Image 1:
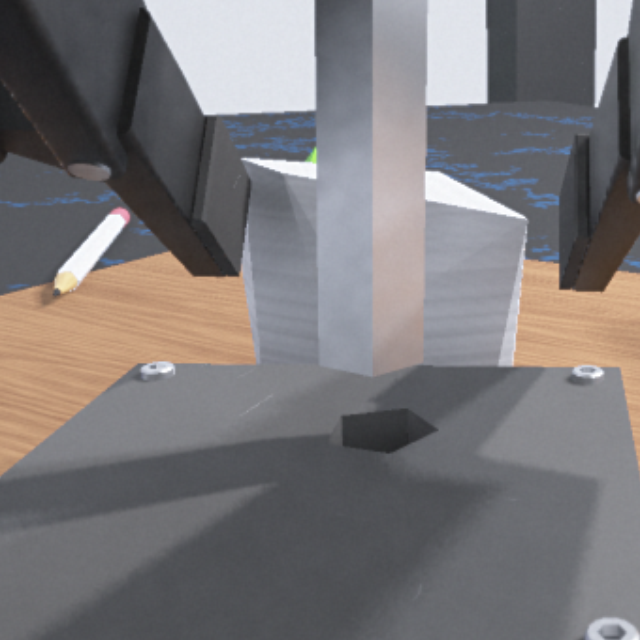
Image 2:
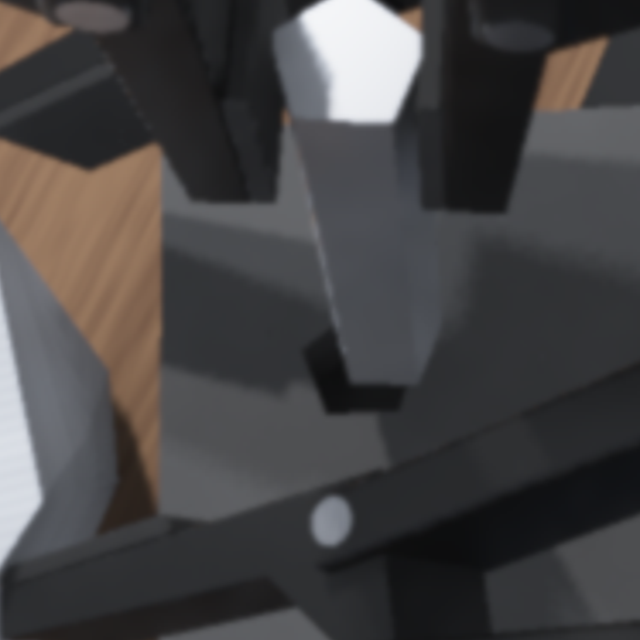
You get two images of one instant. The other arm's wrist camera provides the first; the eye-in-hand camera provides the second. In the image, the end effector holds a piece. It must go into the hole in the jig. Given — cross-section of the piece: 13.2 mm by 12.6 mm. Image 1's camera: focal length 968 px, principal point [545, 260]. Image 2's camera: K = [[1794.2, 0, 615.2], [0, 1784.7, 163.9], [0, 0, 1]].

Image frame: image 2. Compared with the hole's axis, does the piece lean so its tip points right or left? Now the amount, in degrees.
0°
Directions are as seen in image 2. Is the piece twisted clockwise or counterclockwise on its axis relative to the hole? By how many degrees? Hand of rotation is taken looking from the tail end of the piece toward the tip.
Clockwise, 6°
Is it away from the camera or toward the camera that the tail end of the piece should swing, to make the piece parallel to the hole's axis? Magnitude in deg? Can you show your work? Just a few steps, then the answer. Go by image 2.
If it were straight, the piece would be seen about 16° from end-on
It's seen about 18° from end-on
Its tail end leans 18 - 16 = 2° away from the camera, so its tip points toward the camera
Answer: Toward, 2°
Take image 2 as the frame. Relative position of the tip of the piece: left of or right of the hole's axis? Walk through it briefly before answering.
Tip at [387, 340], hole at [360, 364]
Gap along the axis ≈ 11.7 mm
Pushed straight in, it lands at [390, 364]
Its miss has a component of 29.2 px right
Scale that way ≈ 7.76 px/mm
Offset = 29.2 / 7.76 = 3.8 mm
Answer: Right
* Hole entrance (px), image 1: [380, 429]
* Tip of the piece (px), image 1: [371, 358]
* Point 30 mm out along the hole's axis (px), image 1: [372, 216]
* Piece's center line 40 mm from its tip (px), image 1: [371, 46]
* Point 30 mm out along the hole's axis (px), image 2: [347, 297]
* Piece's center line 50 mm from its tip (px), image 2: [365, 186]
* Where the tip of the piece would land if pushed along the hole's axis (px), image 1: [374, 441]
